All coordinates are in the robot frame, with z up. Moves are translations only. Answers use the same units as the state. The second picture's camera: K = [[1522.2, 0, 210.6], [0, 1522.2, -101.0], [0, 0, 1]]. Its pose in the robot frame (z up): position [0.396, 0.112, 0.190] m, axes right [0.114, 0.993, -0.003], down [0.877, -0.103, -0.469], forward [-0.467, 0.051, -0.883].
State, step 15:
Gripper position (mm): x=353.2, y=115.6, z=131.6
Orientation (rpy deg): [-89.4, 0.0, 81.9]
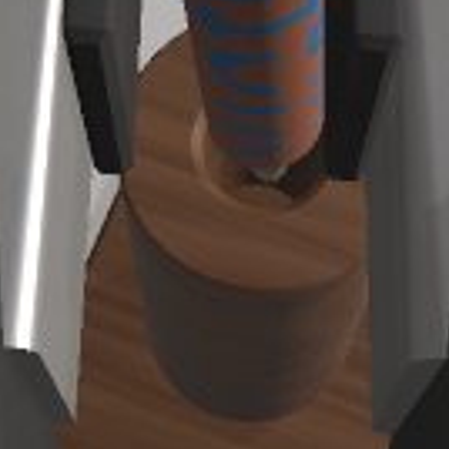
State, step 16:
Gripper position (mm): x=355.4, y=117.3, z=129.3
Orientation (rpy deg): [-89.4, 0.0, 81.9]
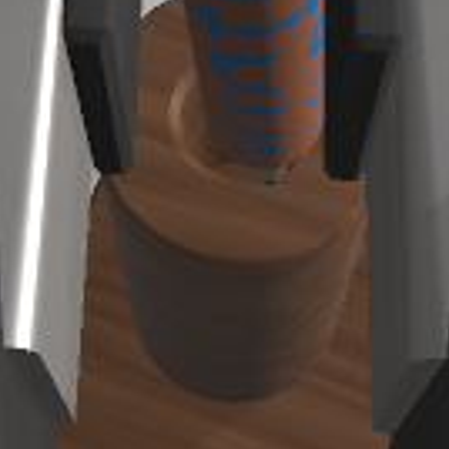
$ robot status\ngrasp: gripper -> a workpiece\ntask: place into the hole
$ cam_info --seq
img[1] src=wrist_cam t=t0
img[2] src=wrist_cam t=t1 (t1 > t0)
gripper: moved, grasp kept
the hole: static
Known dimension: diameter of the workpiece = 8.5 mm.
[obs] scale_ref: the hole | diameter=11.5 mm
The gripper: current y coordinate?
117.3

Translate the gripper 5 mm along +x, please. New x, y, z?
x=360.4, y=117.3, z=129.3

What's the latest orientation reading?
[-89.4, 0.0, 81.9]

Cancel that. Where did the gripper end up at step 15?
x=353.2, y=115.6, z=131.6
